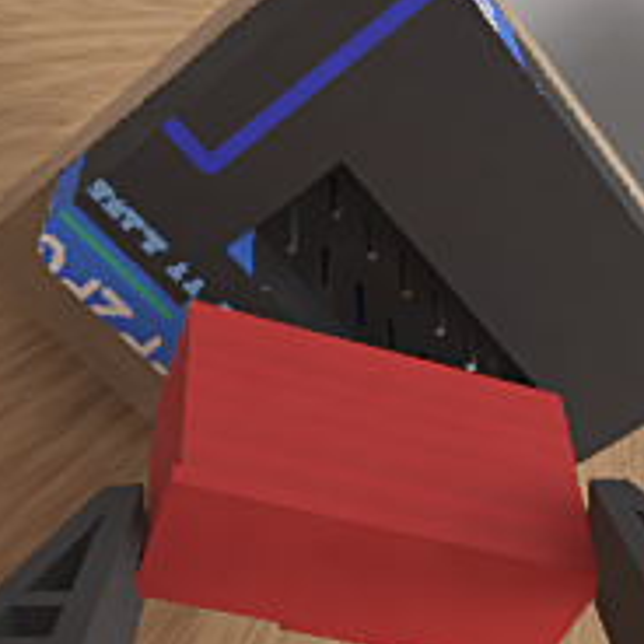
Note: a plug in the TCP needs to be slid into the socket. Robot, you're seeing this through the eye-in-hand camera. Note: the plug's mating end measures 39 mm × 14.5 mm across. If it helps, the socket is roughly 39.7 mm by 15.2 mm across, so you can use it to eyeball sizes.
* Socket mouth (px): x=402, y=336
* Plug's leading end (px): x=357, y=400
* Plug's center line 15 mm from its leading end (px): x=364, y=505
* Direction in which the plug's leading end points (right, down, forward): [-0.03, -0.73, 0.68]
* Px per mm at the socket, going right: 9.3
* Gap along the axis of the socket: 10 mm
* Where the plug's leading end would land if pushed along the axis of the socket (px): x=354, y=348
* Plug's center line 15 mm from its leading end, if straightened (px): x=363, y=491
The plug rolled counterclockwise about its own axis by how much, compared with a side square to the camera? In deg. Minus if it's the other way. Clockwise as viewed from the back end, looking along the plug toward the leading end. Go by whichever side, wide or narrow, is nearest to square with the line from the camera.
-23
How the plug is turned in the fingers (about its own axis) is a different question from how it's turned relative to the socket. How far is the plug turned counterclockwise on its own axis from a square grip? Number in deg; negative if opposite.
-20
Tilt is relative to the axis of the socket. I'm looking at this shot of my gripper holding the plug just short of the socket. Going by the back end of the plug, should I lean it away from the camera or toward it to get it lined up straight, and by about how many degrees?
Toward the camera, 7°
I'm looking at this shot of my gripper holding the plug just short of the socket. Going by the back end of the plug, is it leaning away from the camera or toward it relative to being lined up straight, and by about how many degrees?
Away from the camera, 7°
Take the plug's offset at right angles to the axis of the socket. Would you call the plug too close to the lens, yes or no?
No
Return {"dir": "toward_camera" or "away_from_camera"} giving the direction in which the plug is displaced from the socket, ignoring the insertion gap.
{"dir": "away_from_camera"}
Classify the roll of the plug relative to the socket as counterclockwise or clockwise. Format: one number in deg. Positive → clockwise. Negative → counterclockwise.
-32
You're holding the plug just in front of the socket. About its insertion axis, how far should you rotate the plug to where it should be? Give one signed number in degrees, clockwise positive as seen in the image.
+32°
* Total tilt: 7 deg
